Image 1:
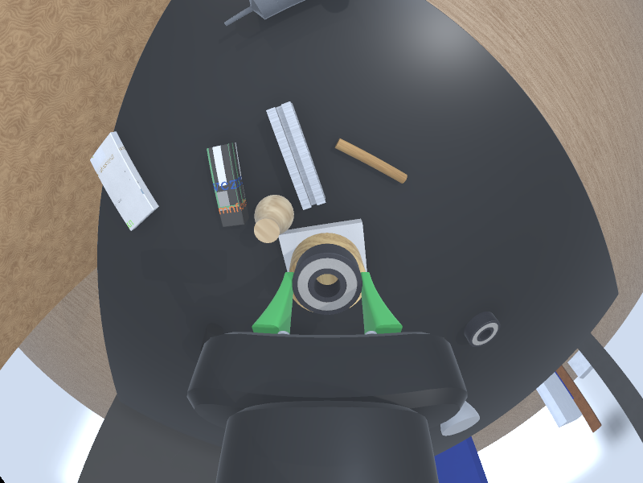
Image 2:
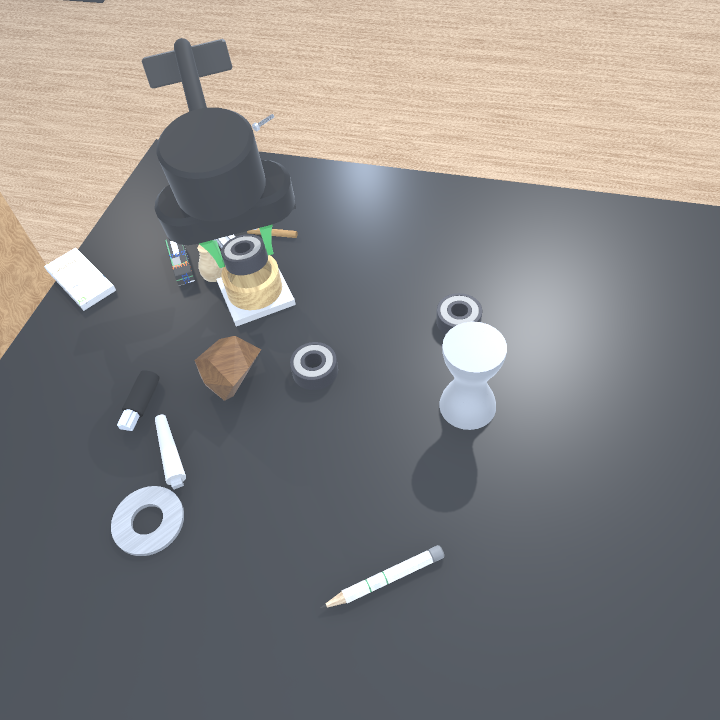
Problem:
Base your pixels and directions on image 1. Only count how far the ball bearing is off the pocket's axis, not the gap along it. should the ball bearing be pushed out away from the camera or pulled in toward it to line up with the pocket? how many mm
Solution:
pushed out away from the camera, 10.3 mm
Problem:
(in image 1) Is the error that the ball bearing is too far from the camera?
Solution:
No
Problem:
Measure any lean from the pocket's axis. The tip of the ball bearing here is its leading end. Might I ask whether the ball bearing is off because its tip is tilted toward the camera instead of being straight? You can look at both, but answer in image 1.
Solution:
No
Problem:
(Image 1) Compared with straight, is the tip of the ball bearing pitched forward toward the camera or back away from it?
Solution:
The tip is pitched back away from the camera.
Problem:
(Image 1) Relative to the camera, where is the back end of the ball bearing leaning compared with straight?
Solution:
Toward the camera
